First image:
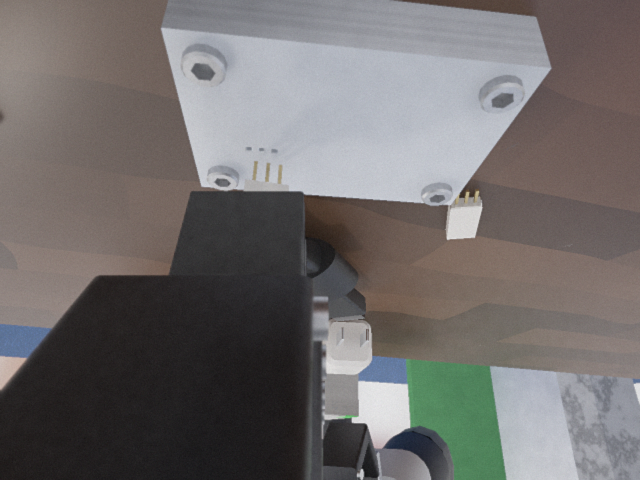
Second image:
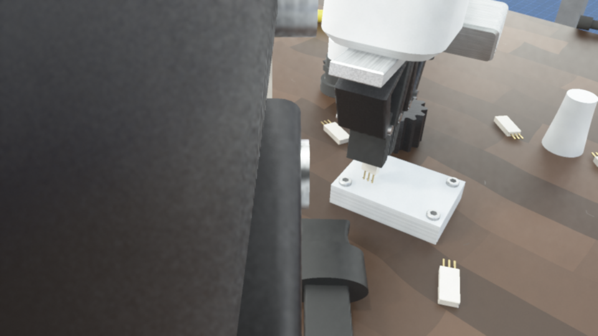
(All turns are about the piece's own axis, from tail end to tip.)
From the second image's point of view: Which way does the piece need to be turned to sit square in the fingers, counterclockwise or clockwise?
Counterclockwise
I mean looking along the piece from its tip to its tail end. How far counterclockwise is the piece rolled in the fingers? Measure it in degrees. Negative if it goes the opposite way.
12
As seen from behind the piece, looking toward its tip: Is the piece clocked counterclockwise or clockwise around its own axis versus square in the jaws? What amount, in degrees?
Clockwise, 12°
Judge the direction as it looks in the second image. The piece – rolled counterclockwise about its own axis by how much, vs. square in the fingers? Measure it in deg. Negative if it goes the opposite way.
-12
